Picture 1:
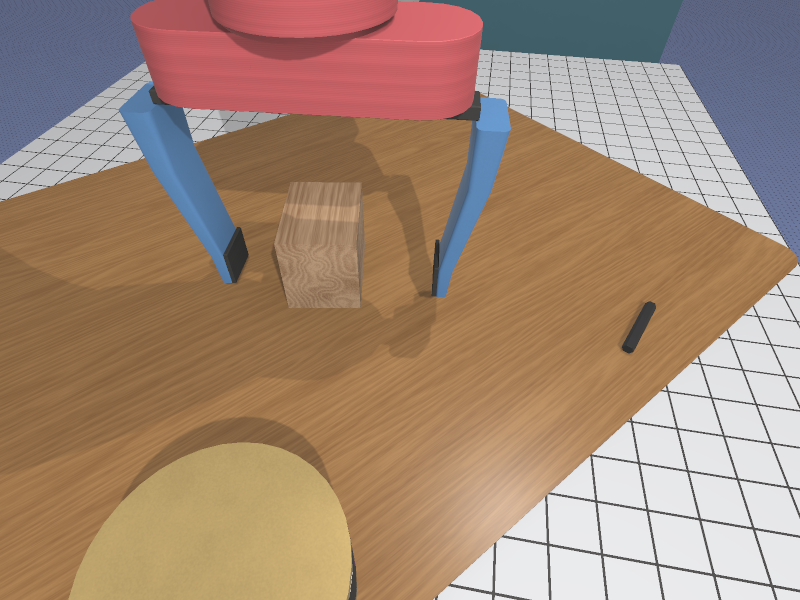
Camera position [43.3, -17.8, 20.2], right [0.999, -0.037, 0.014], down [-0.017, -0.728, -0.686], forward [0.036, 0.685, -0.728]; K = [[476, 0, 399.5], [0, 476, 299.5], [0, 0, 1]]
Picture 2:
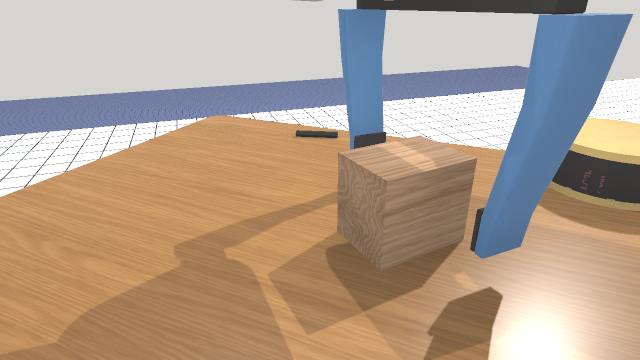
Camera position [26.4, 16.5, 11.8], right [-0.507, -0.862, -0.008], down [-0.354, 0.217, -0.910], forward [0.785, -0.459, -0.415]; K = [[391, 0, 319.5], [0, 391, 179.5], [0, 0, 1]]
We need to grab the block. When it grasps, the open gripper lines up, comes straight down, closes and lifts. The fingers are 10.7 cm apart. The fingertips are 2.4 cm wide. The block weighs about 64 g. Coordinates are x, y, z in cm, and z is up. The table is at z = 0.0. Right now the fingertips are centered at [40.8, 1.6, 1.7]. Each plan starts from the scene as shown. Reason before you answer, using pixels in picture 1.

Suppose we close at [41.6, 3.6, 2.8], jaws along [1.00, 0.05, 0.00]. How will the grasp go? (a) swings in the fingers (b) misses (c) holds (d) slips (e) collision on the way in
Open fingertips: [256, 241] and [444, 232]
Their height above the table: 2.8 cm
Way in: clear.
The fingers overlap it by 1.9 cm from their tips.
Width at the pads: 4.0 cm
Once gripped, the pads press on it head-on.
Weight: about 64 g
Center of mass: [325, 244], 0.1 cm horizontally from the middle of where it's gripped
The pads can hold that.
Answer: c

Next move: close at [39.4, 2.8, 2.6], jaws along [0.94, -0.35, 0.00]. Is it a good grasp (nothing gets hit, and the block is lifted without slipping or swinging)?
Open fingertips: [228, 228] and [402, 270]
Their height above the table: 2.6 cm
Way in: clear.
The fingers overlap it by 2.1 cm from their tips.
Width at the pads: 4.7 cm
Once gripped, the pads press on it head-on.
Weight: about 64 g
Center of mass: [325, 244], 0.9 cm horizontally from the middle of where it's gripped
The pads can hold that.
Answer: Yes.
